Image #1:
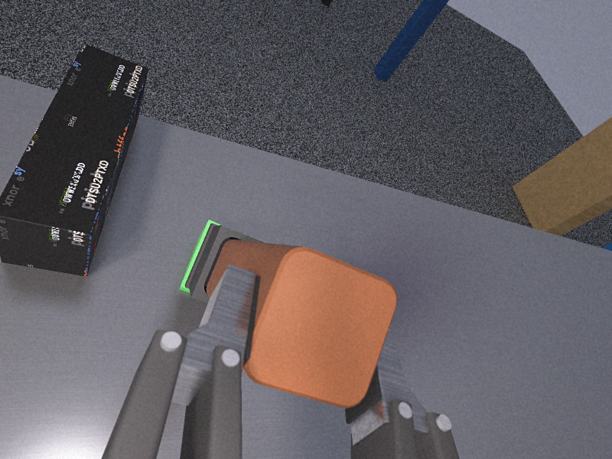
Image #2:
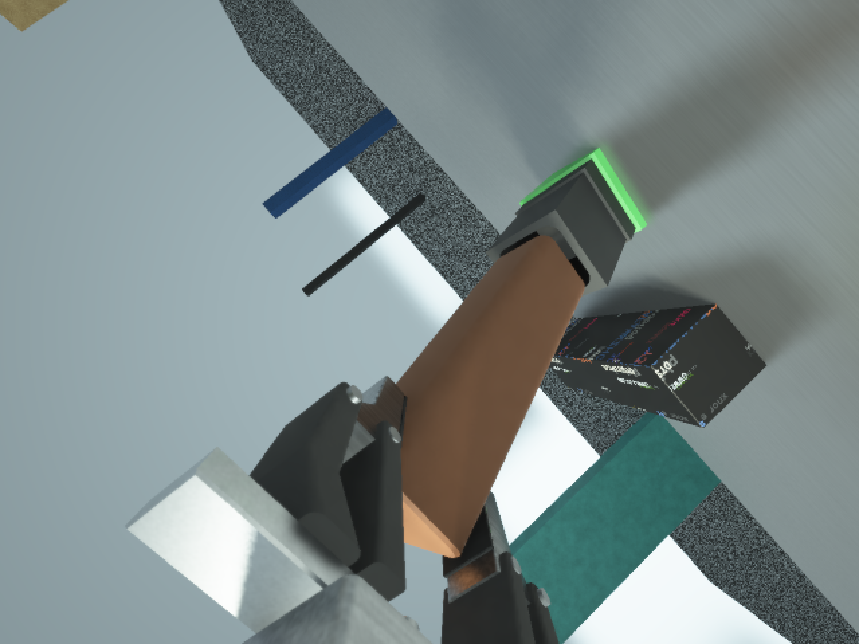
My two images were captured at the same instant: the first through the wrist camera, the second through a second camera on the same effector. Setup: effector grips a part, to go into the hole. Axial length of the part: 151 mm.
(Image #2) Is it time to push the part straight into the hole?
Yes. It's lined up and straight, so guide it straight in.
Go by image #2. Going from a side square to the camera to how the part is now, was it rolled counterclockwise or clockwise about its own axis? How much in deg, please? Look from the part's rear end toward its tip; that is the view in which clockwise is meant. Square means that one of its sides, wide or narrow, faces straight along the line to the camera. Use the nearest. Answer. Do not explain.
clockwise, 28°
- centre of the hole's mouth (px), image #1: (242, 274)
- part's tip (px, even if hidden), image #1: (244, 276)
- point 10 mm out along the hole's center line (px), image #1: (244, 275)
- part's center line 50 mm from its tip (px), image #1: (259, 286)
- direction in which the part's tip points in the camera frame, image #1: [-0.32, 0.01, 0.95]
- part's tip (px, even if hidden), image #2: (538, 275)
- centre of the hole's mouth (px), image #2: (542, 268)
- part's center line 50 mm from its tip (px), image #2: (505, 327)
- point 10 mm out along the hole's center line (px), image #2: (536, 276)
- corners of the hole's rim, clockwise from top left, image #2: (494, 254), (552, 220), (595, 283), (533, 307)
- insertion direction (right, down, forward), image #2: [0.51, -0.59, 0.62]
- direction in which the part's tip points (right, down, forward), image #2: [0.51, -0.59, 0.62]
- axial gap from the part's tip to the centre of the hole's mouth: 8.6 mm
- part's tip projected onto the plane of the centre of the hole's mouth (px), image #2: (543, 267)
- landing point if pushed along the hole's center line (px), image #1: (242, 275)
